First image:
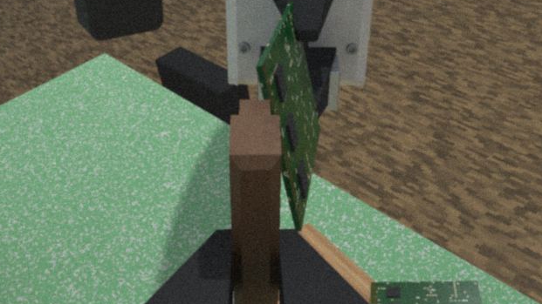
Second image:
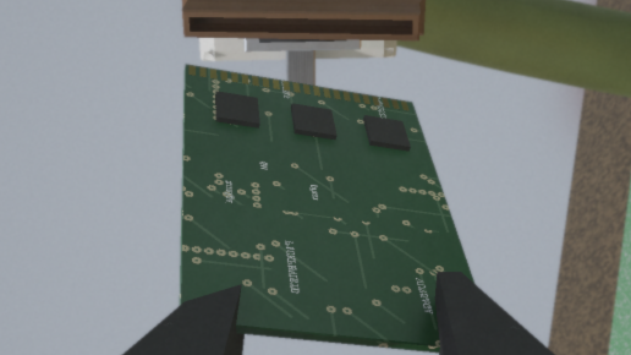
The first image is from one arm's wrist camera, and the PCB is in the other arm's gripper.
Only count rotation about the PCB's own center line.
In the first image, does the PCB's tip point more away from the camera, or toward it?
toward
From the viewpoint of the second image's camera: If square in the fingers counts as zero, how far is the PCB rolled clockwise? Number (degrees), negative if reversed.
14
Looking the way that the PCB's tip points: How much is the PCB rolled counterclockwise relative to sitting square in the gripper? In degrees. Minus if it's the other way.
-14
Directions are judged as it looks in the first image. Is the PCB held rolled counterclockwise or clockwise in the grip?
counterclockwise
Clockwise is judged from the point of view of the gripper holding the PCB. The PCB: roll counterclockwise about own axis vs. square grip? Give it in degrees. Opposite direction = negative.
-14
